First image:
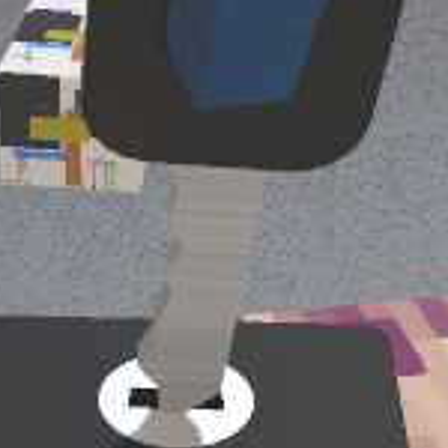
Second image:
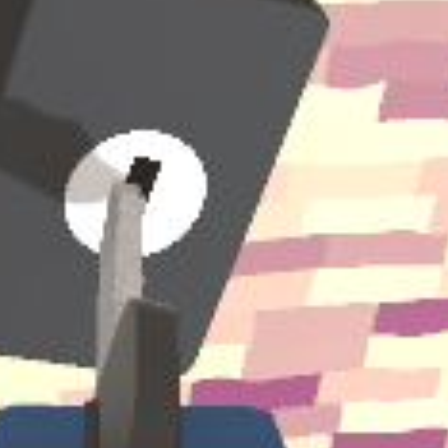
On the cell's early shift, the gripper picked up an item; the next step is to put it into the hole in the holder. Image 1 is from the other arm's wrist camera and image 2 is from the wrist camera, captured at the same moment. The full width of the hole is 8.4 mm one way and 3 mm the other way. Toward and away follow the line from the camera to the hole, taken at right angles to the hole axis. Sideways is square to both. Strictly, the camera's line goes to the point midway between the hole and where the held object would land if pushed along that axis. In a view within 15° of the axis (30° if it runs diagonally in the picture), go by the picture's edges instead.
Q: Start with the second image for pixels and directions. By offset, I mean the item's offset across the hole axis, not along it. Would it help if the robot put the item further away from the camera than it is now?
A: Yes

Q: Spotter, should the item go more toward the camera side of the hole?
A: No

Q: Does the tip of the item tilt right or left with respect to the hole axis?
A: right

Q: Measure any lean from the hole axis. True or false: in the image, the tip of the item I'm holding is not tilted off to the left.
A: True

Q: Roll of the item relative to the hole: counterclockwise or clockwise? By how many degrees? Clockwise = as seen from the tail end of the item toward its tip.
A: counterclockwise, 3.0 deg

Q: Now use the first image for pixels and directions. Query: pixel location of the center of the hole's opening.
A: (176, 399)

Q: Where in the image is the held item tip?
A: (171, 401)

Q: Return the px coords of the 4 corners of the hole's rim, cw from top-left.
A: (129, 387), (222, 390), (223, 410), (128, 408)

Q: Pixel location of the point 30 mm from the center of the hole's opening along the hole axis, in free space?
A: (186, 87)

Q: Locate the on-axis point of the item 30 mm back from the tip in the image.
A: (218, 138)

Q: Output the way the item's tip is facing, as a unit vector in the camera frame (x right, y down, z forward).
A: [-0.12, 0.61, 0.78]

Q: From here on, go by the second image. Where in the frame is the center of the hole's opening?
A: (135, 195)

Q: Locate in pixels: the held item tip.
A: (123, 193)

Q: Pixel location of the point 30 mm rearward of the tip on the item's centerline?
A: (121, 384)

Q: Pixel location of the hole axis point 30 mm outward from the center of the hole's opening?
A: (219, 374)

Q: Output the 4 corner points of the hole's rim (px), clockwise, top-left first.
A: (134, 154), (163, 160), (136, 235), (107, 230)

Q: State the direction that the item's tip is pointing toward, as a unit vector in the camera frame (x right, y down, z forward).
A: [0.02, -0.59, 0.81]

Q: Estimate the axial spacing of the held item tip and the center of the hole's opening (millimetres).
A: 0.9 mm

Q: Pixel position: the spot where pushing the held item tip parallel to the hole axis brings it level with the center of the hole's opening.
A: (121, 188)

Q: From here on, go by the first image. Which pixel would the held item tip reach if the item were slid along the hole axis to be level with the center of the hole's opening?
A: (170, 409)
